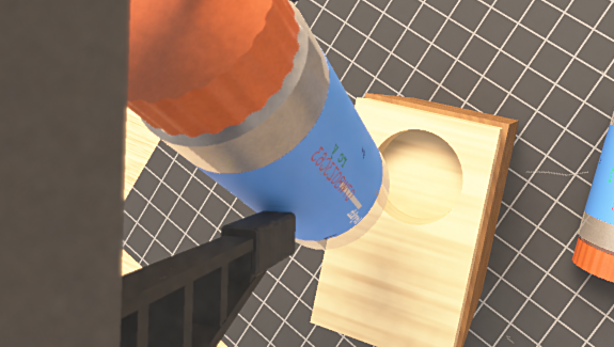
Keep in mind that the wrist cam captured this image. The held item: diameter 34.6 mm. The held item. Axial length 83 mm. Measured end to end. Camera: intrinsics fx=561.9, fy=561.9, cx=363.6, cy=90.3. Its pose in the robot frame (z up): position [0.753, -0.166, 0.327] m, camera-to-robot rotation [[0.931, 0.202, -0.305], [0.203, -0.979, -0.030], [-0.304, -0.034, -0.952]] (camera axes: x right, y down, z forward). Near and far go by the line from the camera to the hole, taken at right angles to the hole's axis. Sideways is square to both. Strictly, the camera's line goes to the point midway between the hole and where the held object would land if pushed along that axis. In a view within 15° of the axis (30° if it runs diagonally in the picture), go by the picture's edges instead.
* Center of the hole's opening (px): [415, 176]
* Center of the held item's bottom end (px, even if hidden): [332, 190]
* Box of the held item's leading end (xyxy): [281, 141, 384, 243]
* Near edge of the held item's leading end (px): [382, 173]
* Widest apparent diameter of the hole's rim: 97 px
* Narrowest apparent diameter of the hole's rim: 92 px
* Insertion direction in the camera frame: [0.30, 0.03, 0.95]
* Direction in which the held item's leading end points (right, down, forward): [0.25, 0.49, 0.83]
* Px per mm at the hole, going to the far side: 2.5
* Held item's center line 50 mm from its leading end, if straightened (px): [242, 224]
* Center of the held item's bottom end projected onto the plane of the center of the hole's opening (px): [391, 167]
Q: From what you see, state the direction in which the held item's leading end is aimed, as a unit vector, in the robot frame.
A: [0.08, -0.46, -0.89]
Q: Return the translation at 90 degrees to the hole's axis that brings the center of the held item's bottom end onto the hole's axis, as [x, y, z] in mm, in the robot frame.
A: [9.8, -1.2, 0.0]
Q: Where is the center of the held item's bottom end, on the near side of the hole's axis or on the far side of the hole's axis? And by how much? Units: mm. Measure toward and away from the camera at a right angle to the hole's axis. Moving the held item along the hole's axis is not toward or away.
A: Far side, 7 mm
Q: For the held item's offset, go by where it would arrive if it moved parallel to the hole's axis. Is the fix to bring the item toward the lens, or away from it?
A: Toward the lens, 7 mm.
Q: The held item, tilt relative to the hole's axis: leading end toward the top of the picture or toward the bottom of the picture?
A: Down
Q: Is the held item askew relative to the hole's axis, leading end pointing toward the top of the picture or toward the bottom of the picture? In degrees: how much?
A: Down, 24.5°
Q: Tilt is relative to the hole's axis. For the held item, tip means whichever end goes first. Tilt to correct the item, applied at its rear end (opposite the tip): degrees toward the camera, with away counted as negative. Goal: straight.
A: -13.2°
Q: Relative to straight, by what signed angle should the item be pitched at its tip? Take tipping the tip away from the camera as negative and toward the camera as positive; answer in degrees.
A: +13.2°
